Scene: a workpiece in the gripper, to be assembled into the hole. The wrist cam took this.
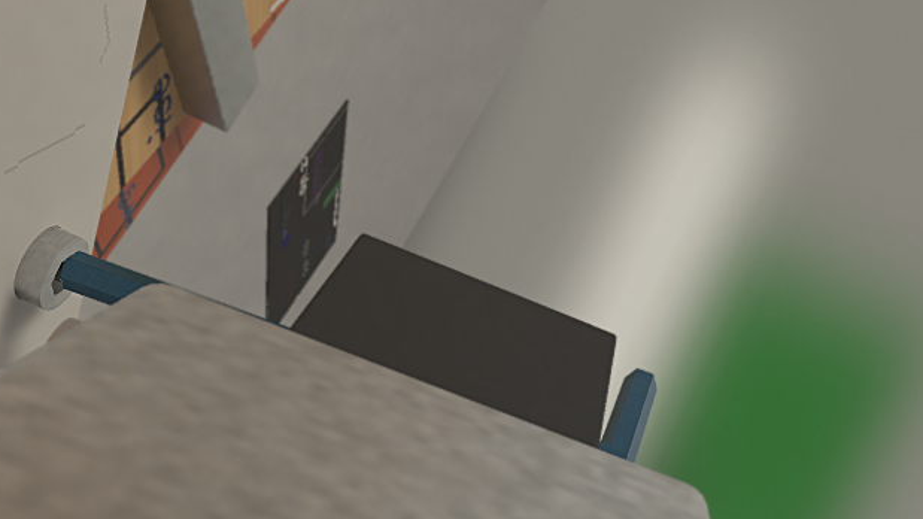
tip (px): [68, 268]
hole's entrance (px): [65, 274]
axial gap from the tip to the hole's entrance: 1.4 mm
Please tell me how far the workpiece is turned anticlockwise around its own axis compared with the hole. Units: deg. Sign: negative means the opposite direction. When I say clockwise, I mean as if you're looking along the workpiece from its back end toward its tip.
-4
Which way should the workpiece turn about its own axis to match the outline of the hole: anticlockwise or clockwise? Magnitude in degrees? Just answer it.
4 degrees anticlockwise
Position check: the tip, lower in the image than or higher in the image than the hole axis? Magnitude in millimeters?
0.6 mm higher
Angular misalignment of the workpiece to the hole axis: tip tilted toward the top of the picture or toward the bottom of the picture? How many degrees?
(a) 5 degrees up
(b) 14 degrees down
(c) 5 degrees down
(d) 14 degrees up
c
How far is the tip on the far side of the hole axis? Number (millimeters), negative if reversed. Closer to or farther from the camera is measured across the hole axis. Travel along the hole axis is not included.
-3.4
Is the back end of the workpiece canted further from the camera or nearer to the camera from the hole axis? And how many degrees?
1 degree nearer
